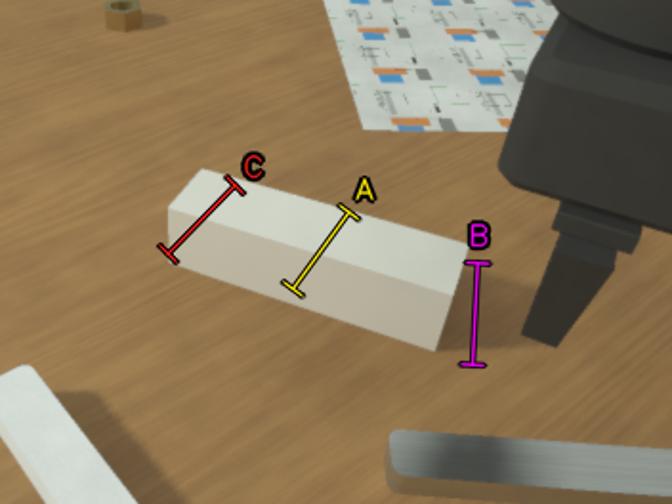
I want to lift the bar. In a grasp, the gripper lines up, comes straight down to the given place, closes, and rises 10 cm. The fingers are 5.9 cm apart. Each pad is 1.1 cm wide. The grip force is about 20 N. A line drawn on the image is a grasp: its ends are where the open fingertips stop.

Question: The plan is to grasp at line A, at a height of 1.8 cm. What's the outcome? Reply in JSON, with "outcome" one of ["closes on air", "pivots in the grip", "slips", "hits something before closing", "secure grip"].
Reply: {"outcome": "secure grip"}
